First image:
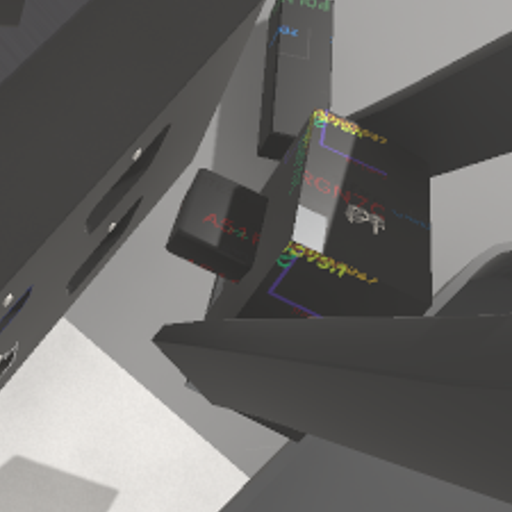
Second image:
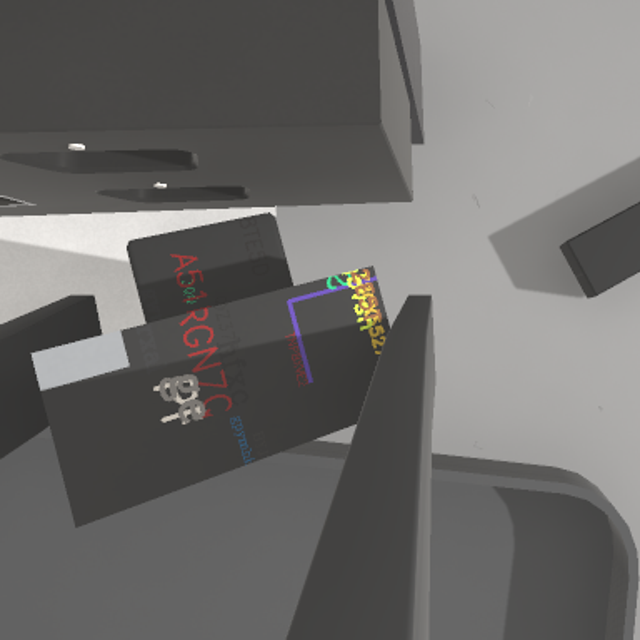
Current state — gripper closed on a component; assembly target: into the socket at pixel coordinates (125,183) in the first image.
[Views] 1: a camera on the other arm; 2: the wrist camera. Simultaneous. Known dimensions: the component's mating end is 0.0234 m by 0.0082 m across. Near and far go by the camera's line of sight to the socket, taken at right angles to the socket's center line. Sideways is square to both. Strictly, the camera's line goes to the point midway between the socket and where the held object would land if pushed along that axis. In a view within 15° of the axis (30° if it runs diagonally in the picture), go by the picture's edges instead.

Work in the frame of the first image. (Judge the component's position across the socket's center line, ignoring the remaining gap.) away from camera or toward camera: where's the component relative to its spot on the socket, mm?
away from camera, 14.6 mm

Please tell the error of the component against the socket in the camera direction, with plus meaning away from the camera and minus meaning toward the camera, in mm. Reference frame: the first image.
+14.6 mm

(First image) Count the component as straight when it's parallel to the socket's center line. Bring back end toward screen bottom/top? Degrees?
Toward screen bottom, 8°

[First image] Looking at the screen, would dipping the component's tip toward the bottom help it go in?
No

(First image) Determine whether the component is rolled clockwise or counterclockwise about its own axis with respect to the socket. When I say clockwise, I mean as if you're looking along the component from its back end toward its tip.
clockwise

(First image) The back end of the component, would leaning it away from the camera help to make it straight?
No

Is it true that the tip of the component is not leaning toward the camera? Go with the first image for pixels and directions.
No

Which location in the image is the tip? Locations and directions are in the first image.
(181, 210)

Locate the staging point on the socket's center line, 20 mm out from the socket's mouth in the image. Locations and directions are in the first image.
(219, 244)

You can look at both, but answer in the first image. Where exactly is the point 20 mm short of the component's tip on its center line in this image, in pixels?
(276, 255)

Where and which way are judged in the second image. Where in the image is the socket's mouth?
(112, 162)

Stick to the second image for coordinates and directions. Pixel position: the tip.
(204, 229)

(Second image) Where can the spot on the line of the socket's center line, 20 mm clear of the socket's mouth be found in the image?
(108, 287)

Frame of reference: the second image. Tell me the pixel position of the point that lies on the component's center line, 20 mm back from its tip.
(232, 337)

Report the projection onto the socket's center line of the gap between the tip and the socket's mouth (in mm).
9.5

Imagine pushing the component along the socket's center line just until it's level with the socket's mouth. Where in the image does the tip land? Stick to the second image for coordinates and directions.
(204, 177)

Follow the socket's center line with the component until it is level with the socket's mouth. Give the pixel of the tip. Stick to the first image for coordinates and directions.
(141, 184)
